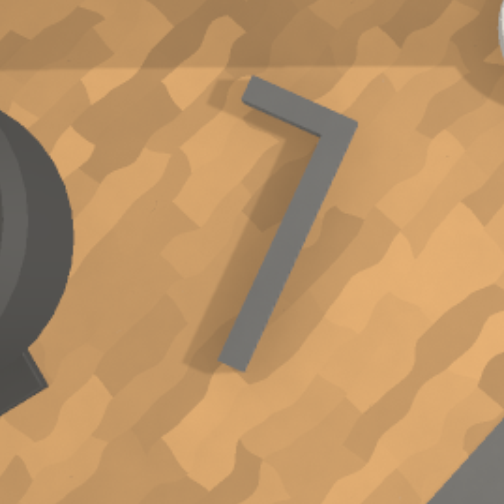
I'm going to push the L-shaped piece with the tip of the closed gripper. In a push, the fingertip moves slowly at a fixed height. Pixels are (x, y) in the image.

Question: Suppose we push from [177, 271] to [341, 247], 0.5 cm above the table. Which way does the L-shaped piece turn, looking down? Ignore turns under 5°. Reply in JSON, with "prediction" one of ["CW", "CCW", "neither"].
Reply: {"prediction": "CCW"}
